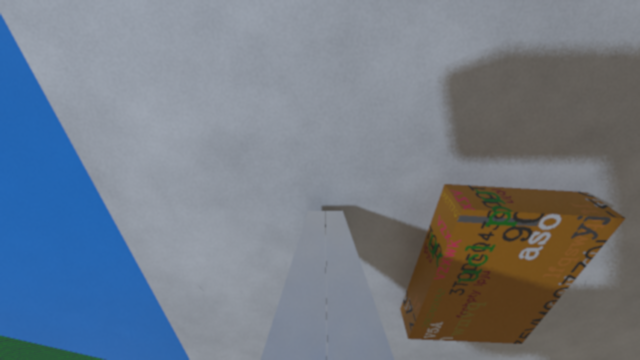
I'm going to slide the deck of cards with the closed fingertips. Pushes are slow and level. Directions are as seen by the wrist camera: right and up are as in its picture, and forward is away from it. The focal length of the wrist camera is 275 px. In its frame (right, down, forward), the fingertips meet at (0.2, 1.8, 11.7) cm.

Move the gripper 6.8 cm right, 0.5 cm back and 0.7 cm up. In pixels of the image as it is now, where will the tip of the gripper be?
(492, 206)

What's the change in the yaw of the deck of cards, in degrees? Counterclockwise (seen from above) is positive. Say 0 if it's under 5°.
-25

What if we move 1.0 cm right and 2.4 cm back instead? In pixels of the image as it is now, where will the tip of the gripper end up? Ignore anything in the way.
(356, 233)

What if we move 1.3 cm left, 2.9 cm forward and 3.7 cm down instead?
(299, 283)
